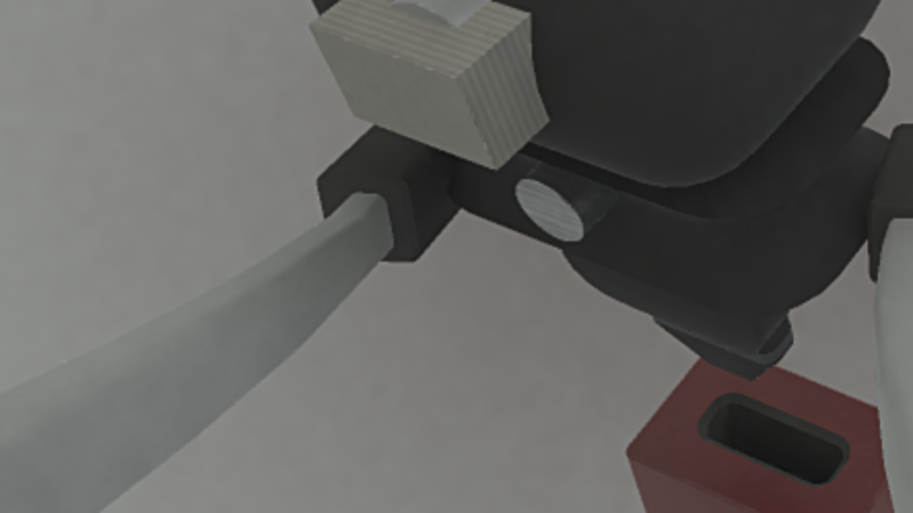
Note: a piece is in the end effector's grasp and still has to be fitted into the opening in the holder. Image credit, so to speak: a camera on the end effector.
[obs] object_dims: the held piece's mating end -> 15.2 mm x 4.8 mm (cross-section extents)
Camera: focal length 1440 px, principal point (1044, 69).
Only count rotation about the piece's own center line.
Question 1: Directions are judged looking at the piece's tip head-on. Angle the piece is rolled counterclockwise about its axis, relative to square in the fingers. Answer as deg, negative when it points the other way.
+23
